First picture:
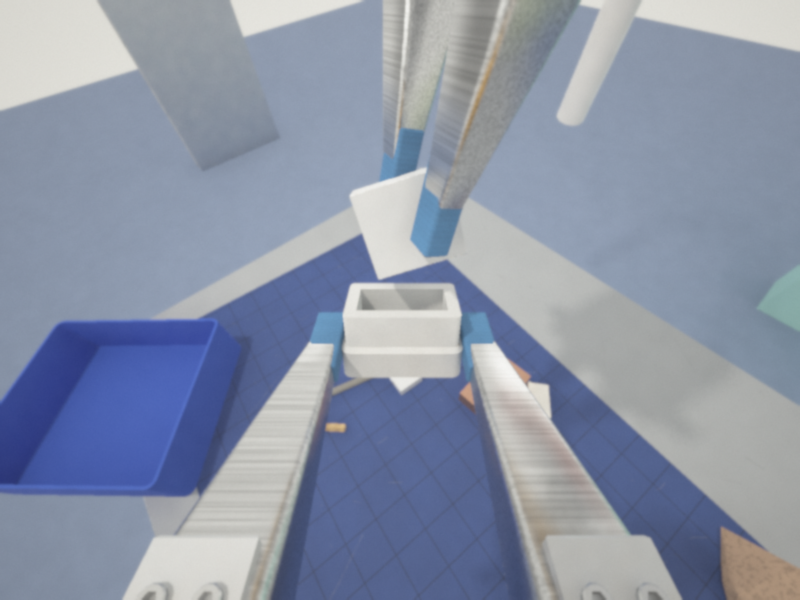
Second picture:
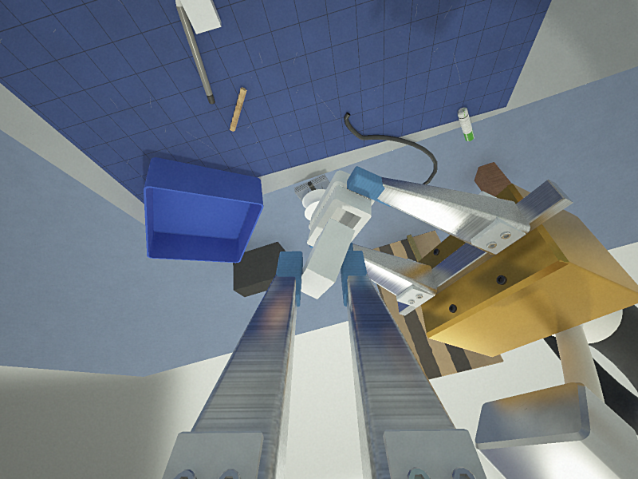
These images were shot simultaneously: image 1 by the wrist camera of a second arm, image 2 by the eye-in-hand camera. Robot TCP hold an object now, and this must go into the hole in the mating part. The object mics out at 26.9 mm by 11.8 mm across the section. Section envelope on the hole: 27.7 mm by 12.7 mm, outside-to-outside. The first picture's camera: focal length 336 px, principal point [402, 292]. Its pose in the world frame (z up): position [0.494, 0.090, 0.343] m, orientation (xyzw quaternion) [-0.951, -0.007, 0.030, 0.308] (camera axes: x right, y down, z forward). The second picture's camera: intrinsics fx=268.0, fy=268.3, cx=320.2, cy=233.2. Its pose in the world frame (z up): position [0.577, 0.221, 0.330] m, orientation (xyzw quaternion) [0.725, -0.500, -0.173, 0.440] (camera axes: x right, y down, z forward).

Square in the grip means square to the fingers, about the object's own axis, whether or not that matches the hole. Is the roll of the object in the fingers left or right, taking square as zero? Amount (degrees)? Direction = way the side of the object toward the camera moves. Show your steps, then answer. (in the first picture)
Across its leading end, its midline runs from [378, 273] to [462, 247]
Square in the fingers, that would run from [380, 276] to [458, 245]
So it's rolled about 17° left
Answer: left, 17 degrees
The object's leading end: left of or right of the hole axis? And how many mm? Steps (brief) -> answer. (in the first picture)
Leading end at [420, 260], hole at [402, 299]
Gap along the axis ≈ 11.9 mm
Pushed straight in, it lands at [419, 293]
Its miss has a component of 17.2 px right
Scale that way ≈ 3.11 px/mm
Offset = 17.2 / 3.11 = 5.5 mm
Answer: right, 5.5 mm
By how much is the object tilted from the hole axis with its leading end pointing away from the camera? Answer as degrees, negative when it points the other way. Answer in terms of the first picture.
-7
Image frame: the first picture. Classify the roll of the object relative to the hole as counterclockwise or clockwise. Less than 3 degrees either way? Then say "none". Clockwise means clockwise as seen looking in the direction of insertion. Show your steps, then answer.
Across its leading end, its midline runs from [378, 273] to [462, 247]
Matched to the hole, that would run from [379, 271] to [463, 248]
So it's rolled about 4° counterclockwise
Answer: counterclockwise
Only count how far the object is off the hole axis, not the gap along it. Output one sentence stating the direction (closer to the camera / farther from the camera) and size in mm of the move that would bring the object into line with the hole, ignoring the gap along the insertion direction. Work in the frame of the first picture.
Move it 3.5 mm closer to the camera.
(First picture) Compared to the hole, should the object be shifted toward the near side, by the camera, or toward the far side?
Toward the near side, 3.5 mm.
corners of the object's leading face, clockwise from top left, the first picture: [379, 266], [458, 242], [467, 253], [378, 279]
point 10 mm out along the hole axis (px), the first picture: [402, 271]
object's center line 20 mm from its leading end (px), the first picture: [402, 196]
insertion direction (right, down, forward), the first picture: [0.00, 0.85, 0.52]
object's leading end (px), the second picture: [333, 237]
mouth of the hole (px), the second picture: [336, 230]
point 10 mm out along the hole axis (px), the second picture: [334, 244]
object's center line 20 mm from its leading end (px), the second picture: [316, 275]
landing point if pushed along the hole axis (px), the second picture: [335, 220]
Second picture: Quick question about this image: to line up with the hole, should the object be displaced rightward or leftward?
It should be displaced rightward.
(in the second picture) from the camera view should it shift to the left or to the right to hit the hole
to the right
